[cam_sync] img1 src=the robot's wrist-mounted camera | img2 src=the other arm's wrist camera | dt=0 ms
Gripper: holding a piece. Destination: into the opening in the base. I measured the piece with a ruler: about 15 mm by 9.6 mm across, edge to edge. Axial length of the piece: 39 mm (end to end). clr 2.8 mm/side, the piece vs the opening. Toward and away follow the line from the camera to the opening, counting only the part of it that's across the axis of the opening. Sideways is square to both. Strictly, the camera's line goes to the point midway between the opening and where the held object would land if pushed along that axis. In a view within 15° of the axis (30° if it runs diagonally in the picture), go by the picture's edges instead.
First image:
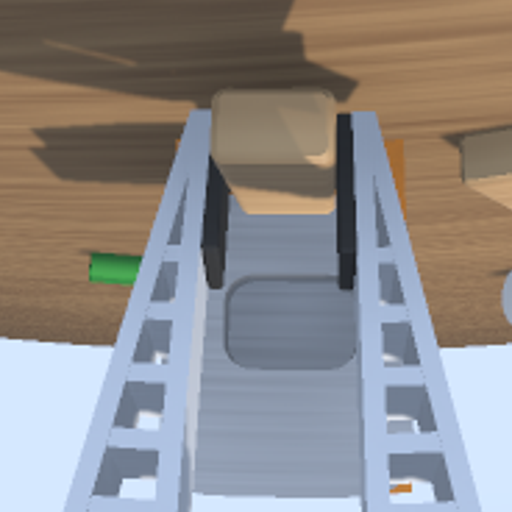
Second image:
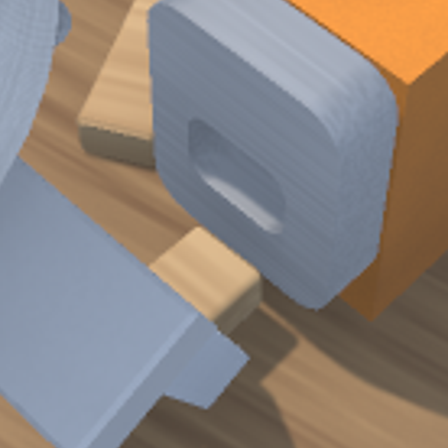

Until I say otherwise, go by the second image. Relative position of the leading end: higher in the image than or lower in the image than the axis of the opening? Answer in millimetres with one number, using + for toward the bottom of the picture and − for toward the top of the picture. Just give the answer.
10.1
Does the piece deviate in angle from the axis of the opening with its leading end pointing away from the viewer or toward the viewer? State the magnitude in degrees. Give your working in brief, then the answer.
Leading end at (231, 263)
10 mm back along its center line: (188, 300)
If it were straight, that would be at (187, 300)
The difference has a component of 0.9 px toward the viewer
At about 2.26 px/mm, that's 0.9 / 2.26 = 0.4 mm
Its back end leans asin(0.4 / 10) = 2° that way, so its leading end points away from the viewer
Final answer: away, 2°
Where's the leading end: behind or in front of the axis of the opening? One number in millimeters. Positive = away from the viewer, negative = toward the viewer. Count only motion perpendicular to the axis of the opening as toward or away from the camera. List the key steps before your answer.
Leading end at (231, 263), opening at (235, 176)
Gap along the axis ≈ 1.3 mm
Pushed straight in, it lands at (236, 258)
Its miss has a component of 50.7 px away from the viewer
Scale that way ≈ 2.62 px/mm
Offset = 50.7 / 2.62 = 19.4 mm
Final answer: 19.4
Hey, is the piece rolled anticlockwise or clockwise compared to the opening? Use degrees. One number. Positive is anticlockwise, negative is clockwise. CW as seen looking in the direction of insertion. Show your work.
Across its leading end, its midline runs from (202, 240) to (260, 286)
Matched to the opening, that would run from (202, 240) to (260, 286)
So it's rolled about 0°
Final answer: 0
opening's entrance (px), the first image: (291, 322)
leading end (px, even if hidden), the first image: (288, 185)
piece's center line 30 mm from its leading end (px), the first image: (276, 141)
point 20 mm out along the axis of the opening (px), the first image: (287, 310)
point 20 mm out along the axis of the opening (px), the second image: (138, 254)
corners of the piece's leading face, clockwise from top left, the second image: (202, 226), (261, 272), (259, 299), (202, 253)
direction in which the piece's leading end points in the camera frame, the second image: [0.64, -0.54, 0.55]
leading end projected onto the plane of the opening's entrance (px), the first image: (288, 187)
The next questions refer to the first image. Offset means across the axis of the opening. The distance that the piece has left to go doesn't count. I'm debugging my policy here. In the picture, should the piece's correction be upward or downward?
Downward
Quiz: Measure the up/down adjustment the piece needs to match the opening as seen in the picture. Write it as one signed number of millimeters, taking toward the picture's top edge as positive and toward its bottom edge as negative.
-21.8 mm
